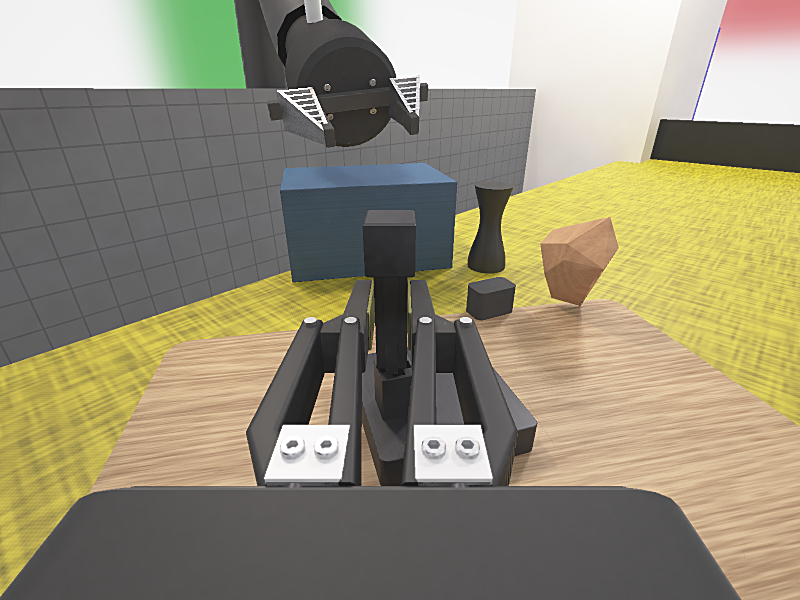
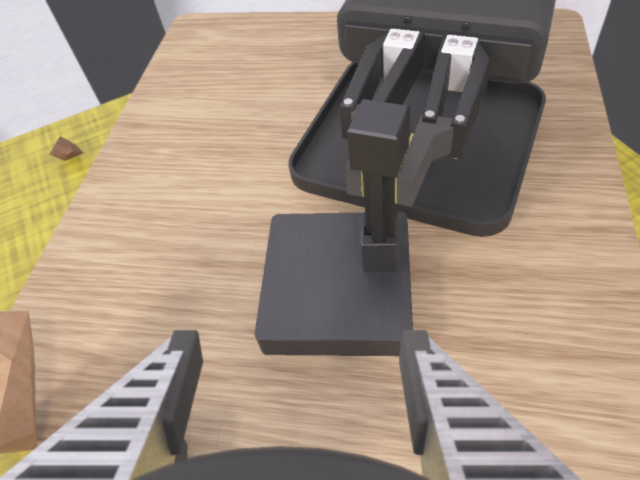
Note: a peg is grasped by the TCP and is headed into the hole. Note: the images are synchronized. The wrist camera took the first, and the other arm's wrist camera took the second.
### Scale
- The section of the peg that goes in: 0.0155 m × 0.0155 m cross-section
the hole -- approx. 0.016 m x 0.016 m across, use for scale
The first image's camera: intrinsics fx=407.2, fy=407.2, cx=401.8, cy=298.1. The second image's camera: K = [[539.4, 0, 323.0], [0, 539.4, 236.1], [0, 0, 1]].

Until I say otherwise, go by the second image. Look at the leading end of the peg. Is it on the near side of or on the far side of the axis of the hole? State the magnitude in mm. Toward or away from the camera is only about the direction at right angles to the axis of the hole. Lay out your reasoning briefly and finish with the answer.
The second image: leading end at [381, 231], hole at [378, 230]
The first image: leading end at [392, 365], hole at [395, 366]
Let g be the gap along the axis, d the offset away from the second image's camera, and s the offset to the right in the second image
s ≈ 1.4 mm
In the second image it looks -0.5 mm out along the axis: 0.62 g + 0.79 d = -0.5
In the first image it looks 0.3 mm out along the axis: 0.8 g - 0.57 d - 0.16 s = 0.3
Solving: g = 0.1 mm, d = -0.7 mm
=> near side, 0.7 mm
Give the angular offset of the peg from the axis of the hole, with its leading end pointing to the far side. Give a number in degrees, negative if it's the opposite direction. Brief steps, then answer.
Leading end at [381, 231]
50 mm back along its center line: [380, 165]
If it were straight, that would be at [380, 165]
The difference has a component of 0.0 px to the far side
At about 1.53 px/mm, that's 0.0 / 1.53 = 0.0 mm
Its tail end leans asin(0.0 / 50) = 0° that way
=> 0
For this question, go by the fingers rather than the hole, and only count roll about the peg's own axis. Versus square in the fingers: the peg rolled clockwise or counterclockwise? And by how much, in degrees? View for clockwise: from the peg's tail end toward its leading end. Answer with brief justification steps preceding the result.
Across its leading end, its midline runs from [369, 228] to [394, 234]
Square in the fingers, that would run from [369, 228] to [394, 234]
So it's rolled about 0°
=> 0°
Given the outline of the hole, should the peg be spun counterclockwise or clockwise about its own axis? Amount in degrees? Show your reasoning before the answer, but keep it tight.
Across its leading end, its midline runs from [369, 228] to [394, 234]
Matched to the hole, that would run from [368, 231] to [394, 231]
So it's rolled about 17° clockwise
=> counterclockwise, 17°
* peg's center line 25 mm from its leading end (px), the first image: [391, 324]
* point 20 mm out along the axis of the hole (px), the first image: [394, 333]
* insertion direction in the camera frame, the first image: [0.00, 0.89, 0.46]
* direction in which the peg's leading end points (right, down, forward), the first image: [0.00, 0.89, 0.46]
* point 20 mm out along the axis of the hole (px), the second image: [378, 206]
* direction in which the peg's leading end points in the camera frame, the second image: [0.10, 0.61, 0.79]
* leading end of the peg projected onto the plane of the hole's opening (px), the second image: [381, 231]
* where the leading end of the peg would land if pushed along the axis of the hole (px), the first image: [392, 366]
